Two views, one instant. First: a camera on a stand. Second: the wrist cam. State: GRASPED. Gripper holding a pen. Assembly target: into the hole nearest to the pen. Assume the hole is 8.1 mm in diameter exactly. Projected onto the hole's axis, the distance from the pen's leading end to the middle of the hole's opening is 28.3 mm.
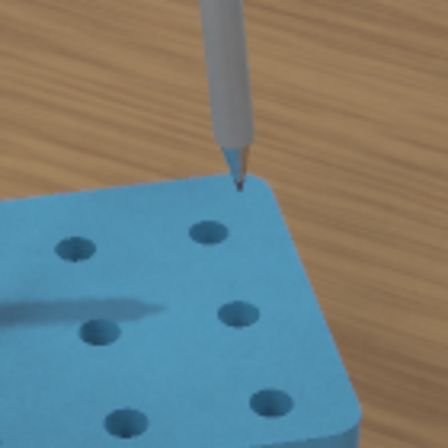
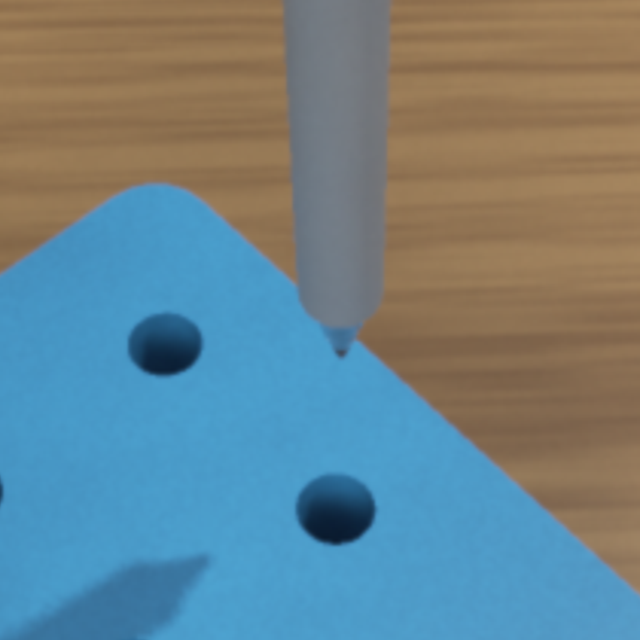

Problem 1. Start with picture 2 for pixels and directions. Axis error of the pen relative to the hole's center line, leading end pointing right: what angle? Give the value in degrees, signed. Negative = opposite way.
1
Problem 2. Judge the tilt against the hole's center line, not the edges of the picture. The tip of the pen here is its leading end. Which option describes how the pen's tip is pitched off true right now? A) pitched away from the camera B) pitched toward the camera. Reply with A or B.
A
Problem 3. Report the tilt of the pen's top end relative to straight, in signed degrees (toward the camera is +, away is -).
+8°
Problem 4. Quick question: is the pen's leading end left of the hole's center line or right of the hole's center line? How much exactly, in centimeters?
0.01 cm left
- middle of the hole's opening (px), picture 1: [238, 314]
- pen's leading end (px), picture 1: [240, 191]
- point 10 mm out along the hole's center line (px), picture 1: [239, 272]
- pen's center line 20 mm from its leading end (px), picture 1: [231, 105]
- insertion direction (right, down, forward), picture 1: [-0.01, 0.75, 0.66]
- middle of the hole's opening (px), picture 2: [335, 508]
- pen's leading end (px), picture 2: [341, 355]
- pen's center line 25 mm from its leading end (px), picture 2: [339, 221]
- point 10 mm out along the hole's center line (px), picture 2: [337, 458]
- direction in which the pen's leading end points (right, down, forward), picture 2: [0.01, 0.55, 0.84]
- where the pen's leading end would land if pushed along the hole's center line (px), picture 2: [335, 508]
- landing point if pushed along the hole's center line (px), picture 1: [238, 314]
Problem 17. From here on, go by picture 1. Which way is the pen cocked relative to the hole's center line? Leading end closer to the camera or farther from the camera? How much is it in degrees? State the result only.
6° farther
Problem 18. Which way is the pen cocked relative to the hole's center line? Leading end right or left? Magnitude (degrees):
5° right
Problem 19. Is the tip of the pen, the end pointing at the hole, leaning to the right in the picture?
Yes
